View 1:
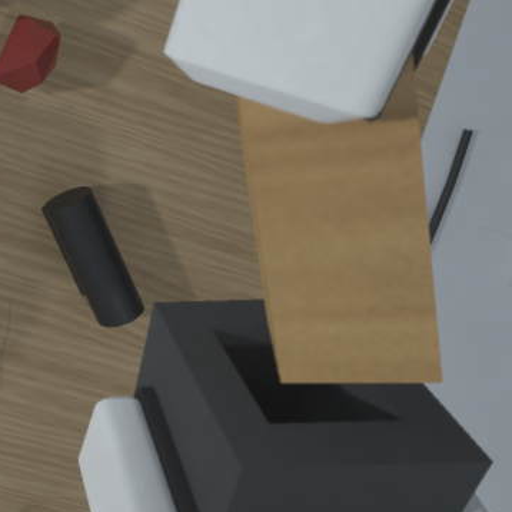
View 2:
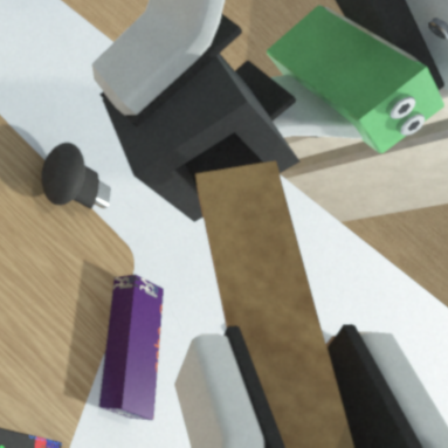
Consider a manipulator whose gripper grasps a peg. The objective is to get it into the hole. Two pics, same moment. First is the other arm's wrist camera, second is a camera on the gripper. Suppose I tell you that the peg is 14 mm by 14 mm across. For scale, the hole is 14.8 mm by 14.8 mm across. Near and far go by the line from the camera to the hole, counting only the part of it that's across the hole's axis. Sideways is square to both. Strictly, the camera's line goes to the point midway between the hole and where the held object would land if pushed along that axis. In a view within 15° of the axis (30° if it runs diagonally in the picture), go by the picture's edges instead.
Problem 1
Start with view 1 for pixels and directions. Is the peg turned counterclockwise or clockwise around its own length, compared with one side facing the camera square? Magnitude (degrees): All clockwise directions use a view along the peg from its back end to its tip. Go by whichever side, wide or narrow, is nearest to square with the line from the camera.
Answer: 7 deg counterclockwise
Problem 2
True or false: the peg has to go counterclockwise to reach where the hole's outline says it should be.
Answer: True.
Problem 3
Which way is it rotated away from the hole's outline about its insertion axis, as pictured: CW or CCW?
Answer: CW
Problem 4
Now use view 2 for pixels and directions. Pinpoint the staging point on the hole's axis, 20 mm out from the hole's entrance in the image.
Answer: (262, 248)
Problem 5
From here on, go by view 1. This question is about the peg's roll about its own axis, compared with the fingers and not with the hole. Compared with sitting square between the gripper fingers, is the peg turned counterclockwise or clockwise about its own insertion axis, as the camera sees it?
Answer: Counterclockwise
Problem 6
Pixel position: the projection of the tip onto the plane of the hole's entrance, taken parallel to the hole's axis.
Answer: (330, 384)
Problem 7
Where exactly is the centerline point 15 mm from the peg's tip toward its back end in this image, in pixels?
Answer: (329, 222)
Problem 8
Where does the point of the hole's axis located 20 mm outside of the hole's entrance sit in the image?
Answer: (352, 232)
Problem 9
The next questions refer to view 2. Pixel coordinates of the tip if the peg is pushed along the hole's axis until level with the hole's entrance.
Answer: (222, 158)
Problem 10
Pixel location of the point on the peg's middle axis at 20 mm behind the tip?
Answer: (258, 281)
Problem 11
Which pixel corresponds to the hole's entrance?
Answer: (218, 168)
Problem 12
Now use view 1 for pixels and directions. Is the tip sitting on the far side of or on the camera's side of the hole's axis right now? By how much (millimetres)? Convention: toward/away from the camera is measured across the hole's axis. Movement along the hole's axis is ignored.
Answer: 0 mm
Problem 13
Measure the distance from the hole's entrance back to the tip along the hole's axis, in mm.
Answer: 6
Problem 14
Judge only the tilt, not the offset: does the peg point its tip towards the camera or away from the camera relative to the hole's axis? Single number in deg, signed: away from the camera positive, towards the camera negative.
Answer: -5
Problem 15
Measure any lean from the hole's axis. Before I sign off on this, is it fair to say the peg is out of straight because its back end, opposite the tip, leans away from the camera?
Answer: Yes
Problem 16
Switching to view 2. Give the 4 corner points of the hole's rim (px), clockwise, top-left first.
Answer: (169, 172), (234, 131), (266, 164), (203, 201)
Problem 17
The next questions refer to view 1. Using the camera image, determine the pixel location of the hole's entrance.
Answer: (300, 371)
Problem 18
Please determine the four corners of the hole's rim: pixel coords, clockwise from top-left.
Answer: (211, 329), (328, 326), (405, 420), (269, 424)
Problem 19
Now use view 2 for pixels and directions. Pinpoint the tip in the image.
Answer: (234, 179)
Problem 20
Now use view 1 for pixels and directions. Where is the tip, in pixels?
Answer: (345, 347)
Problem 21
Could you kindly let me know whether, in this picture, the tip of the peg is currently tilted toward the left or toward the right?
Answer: The tip is tilted toward the right.
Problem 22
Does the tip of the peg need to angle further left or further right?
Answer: Further left
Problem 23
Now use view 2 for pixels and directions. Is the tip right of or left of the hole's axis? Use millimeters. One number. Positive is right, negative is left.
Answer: 2
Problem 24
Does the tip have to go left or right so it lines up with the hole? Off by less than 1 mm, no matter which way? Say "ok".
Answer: left
